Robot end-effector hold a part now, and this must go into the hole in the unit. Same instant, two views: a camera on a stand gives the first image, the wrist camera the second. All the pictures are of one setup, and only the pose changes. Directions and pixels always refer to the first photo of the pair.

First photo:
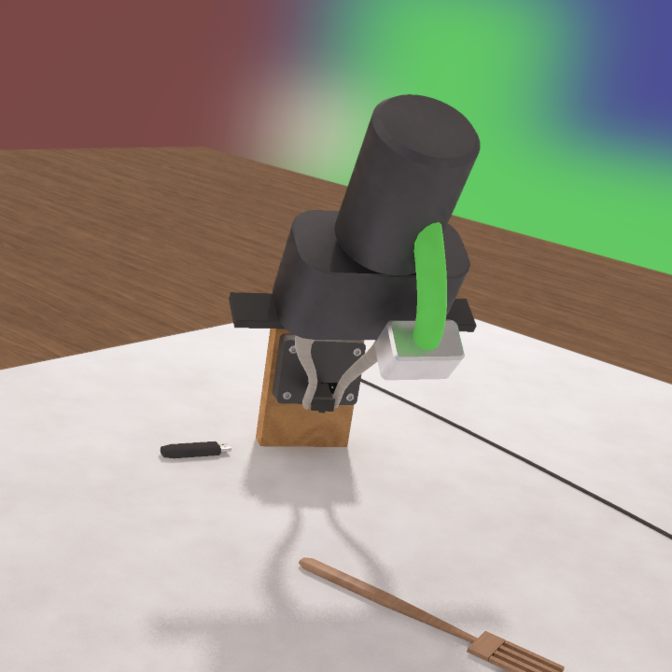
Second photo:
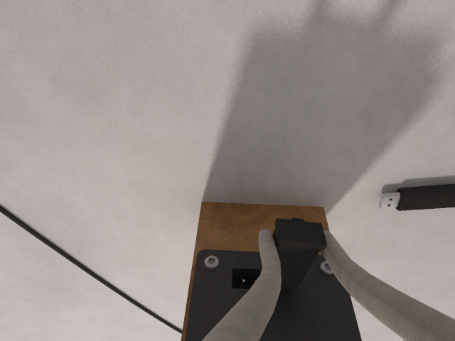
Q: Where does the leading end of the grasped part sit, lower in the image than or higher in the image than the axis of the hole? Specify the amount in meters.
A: higher, 0.0018 m

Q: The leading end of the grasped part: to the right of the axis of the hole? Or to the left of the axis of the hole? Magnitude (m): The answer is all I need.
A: left, 0.0084 m

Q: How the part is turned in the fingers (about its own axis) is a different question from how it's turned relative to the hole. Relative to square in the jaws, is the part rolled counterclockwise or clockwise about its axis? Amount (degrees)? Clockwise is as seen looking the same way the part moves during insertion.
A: 0°

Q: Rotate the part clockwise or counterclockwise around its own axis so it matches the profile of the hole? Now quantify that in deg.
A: clockwise, 2°
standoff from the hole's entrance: 0.0023 m

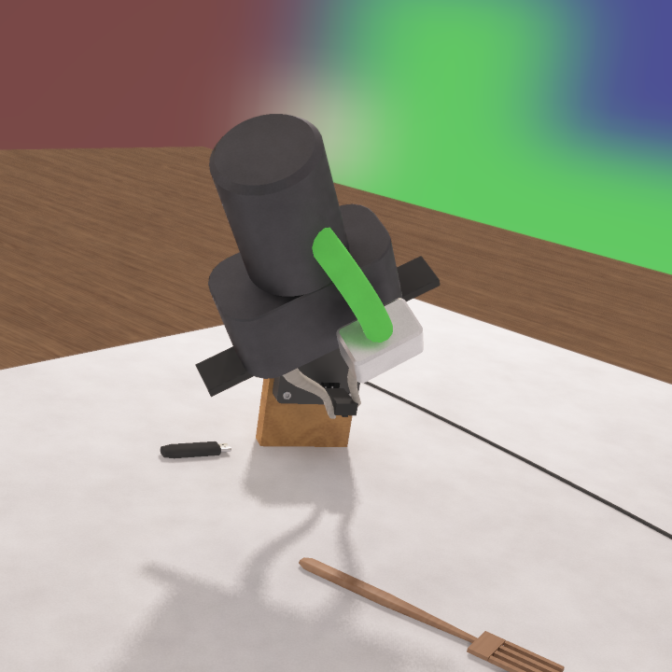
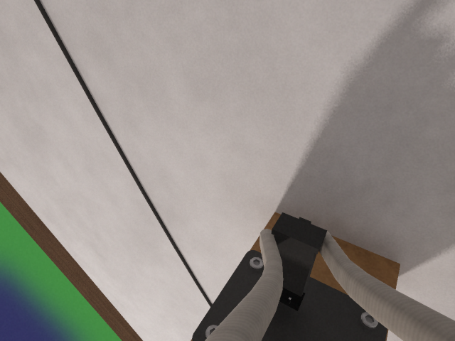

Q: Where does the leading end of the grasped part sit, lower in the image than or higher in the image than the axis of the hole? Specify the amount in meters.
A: lower, 0.0001 m

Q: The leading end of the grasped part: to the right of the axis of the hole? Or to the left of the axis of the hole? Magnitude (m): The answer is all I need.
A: 0.0000 m

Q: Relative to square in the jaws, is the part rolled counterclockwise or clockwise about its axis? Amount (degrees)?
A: clockwise, 30°

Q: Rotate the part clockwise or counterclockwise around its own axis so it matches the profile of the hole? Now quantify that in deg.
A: 0°
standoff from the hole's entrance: 0.0079 m

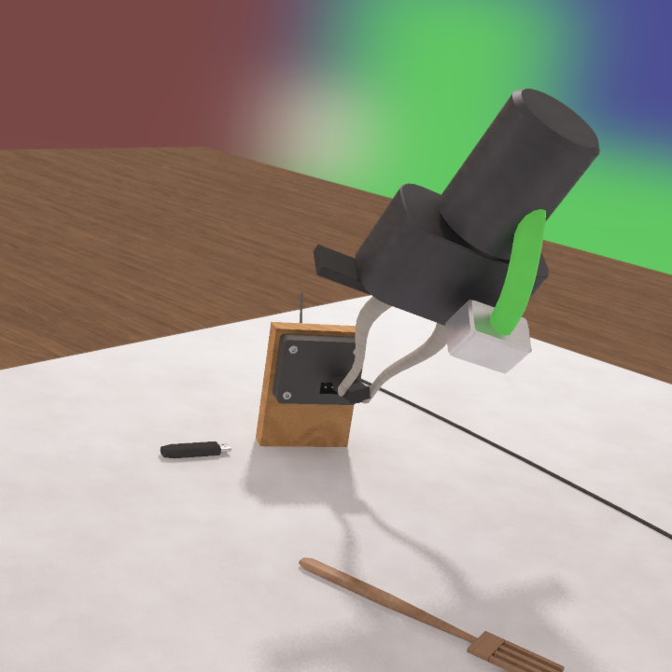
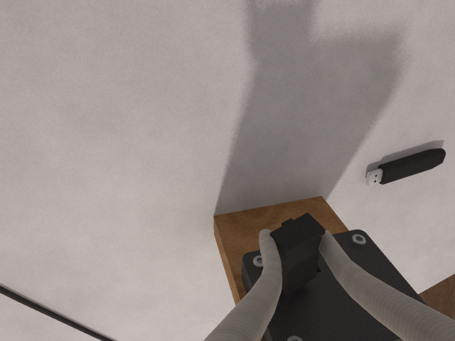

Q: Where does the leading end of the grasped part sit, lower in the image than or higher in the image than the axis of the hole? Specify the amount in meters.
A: higher, 0.0047 m

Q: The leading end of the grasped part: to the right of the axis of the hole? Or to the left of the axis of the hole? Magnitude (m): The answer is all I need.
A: right, 0.0060 m

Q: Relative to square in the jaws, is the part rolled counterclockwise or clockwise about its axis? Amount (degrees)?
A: counterclockwise, 30°

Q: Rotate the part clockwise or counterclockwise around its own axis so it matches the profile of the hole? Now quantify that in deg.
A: clockwise, 13°
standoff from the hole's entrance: 0.0031 m

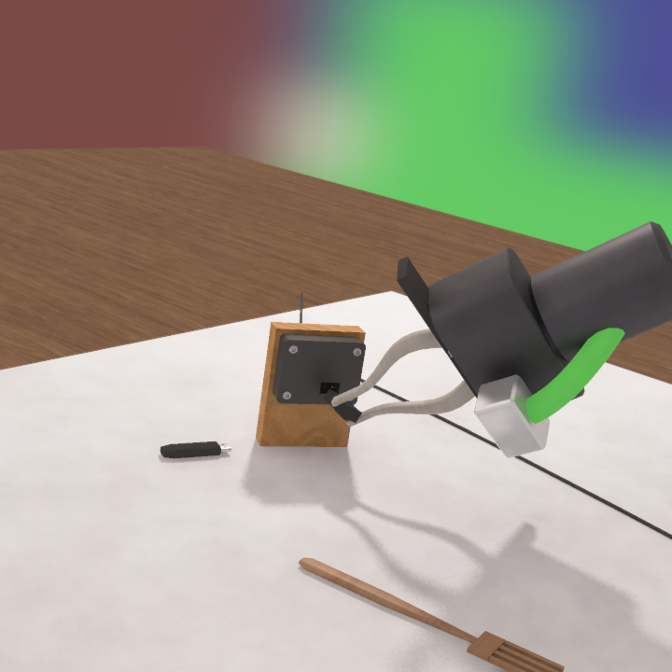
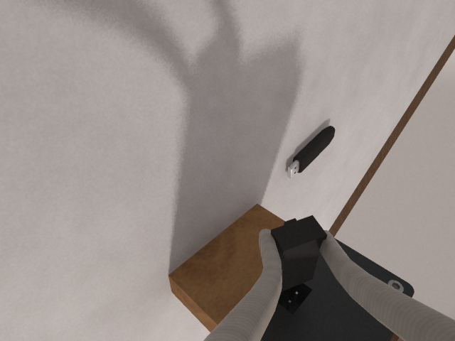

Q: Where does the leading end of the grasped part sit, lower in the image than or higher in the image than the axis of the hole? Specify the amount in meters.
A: lower, 0.0023 m

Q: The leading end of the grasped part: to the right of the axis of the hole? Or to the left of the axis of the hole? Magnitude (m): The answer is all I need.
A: left, 0.0003 m

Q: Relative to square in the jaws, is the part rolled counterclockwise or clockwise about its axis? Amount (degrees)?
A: counterclockwise, 21°

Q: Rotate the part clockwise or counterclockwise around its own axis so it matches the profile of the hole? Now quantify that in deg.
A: counterclockwise, 26°
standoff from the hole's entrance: 0.0084 m

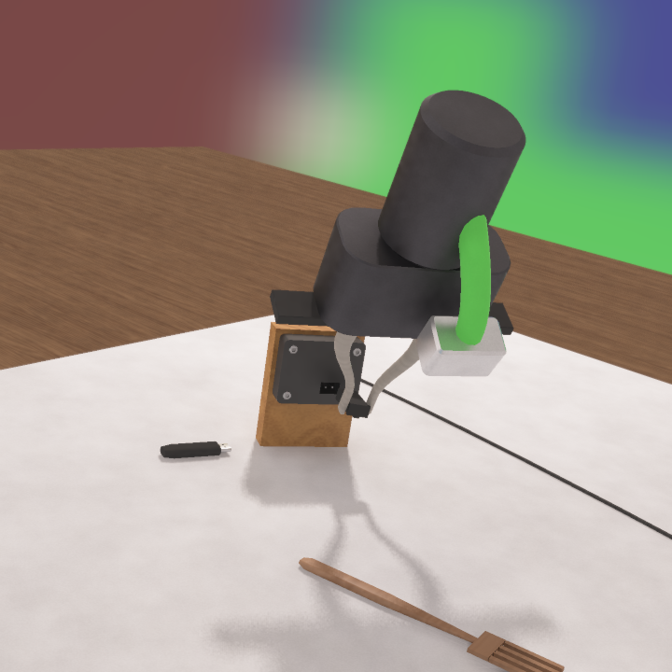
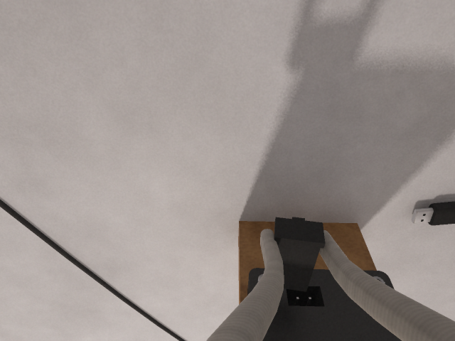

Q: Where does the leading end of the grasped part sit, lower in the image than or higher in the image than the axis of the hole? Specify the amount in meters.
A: lower, 0.0011 m

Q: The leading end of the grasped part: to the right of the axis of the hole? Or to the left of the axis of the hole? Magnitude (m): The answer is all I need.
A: right, 0.0069 m

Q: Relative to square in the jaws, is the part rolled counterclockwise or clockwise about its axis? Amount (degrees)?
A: clockwise, 8°

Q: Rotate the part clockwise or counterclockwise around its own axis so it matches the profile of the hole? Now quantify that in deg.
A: counterclockwise, 8°
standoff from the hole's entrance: 0.0093 m
